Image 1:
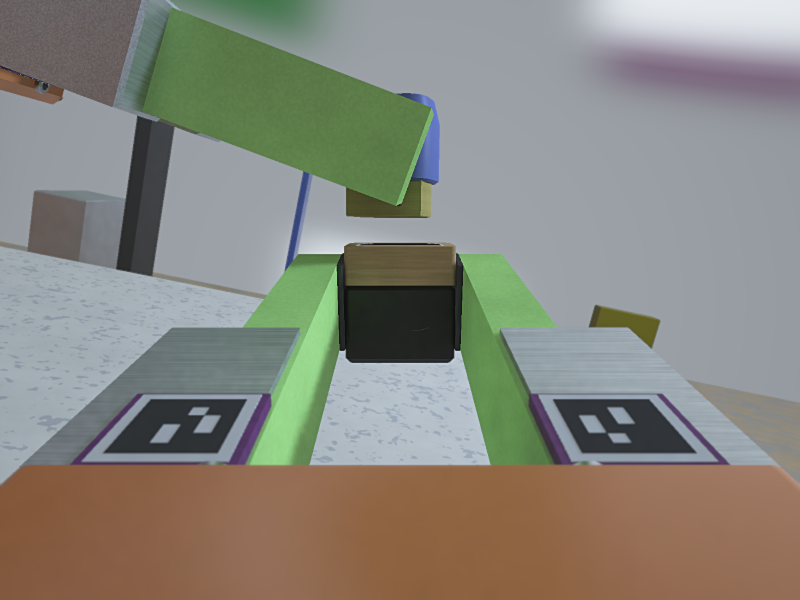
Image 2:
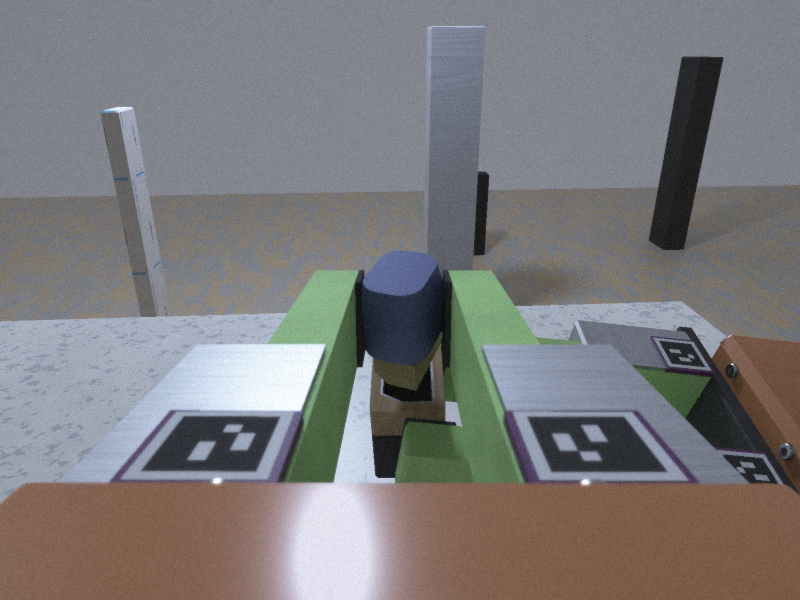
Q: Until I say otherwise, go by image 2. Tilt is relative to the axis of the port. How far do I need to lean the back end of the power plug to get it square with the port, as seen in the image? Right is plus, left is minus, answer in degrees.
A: 1.8°
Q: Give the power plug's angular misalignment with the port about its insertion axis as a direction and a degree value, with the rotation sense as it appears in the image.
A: clockwise 21.6 deg
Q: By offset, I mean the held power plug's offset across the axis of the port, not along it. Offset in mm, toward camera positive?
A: 2.1 mm
